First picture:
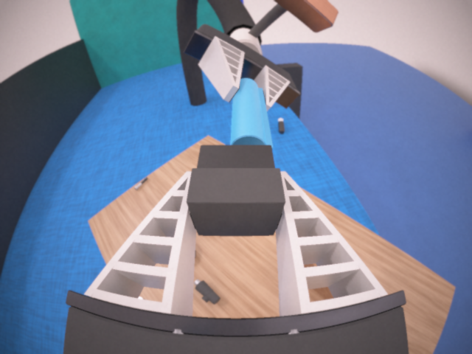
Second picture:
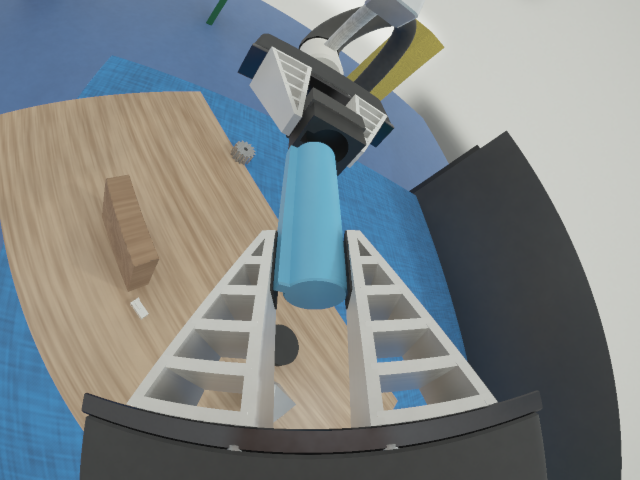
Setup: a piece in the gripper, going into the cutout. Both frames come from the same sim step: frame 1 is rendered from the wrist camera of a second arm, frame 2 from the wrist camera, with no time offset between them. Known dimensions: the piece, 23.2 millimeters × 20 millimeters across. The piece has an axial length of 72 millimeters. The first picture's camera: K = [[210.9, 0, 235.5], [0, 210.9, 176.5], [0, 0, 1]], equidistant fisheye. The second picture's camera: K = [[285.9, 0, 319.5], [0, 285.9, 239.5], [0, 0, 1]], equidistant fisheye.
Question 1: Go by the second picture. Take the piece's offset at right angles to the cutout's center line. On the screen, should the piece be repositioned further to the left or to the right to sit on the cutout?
It should be repositioned further to the right.
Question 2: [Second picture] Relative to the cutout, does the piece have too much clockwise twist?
No.
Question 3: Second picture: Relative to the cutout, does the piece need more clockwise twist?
Yes.
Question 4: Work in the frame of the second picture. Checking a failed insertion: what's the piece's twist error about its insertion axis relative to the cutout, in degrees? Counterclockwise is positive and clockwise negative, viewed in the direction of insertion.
5.6°
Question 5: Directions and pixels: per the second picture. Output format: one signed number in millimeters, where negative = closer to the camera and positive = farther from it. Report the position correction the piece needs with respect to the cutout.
2.3
